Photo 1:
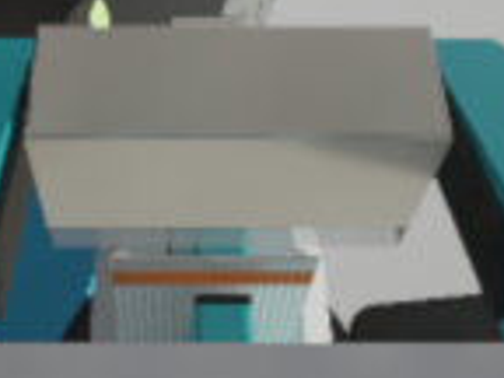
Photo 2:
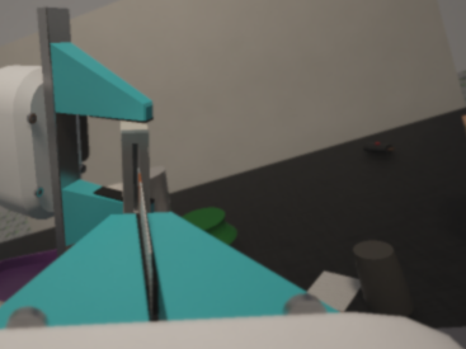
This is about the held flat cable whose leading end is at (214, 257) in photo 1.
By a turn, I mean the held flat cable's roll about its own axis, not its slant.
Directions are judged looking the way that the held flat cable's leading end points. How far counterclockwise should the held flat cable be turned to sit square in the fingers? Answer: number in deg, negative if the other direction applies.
0.0
